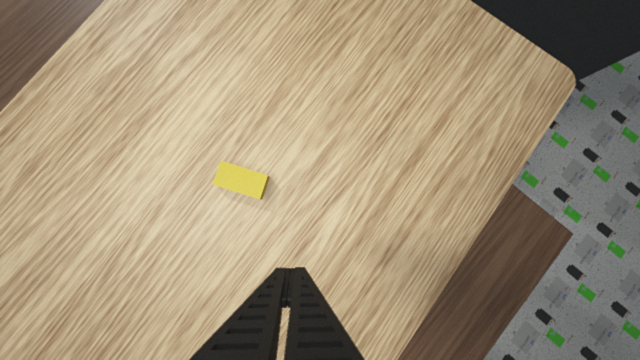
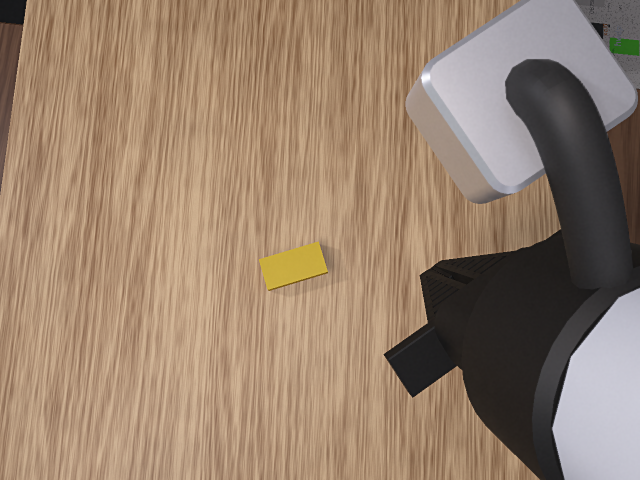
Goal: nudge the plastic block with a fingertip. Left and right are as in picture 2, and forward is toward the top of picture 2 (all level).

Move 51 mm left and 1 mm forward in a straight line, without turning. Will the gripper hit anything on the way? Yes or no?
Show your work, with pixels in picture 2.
Path of the gripper's tip: (432, 271) to (330, 269)
Height above the table: 124 mm to 124 mm
Nothing is in the way.
Answer: No
